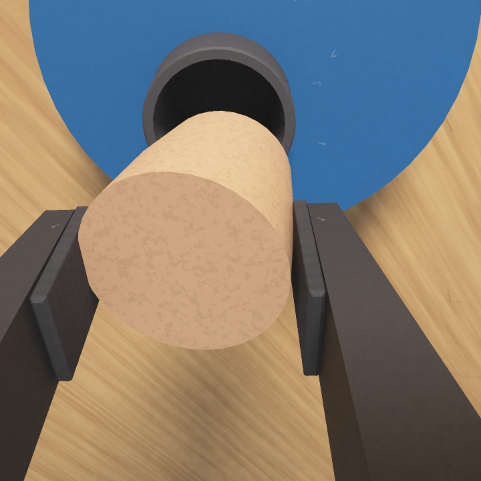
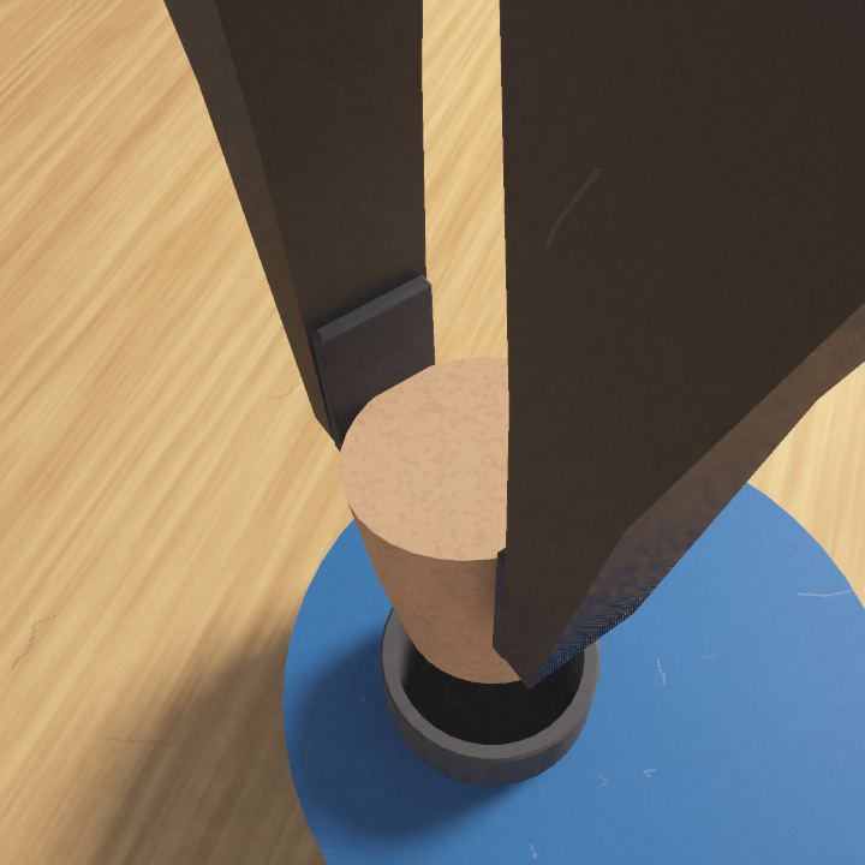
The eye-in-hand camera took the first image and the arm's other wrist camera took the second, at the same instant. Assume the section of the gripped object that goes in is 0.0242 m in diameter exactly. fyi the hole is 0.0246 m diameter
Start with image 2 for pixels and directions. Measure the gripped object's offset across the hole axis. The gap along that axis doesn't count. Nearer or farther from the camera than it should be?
nearer

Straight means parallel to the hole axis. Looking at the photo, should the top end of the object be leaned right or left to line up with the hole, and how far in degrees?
Right, 6°

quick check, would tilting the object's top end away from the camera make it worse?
yes

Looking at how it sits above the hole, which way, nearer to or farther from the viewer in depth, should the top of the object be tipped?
Toward the viewer
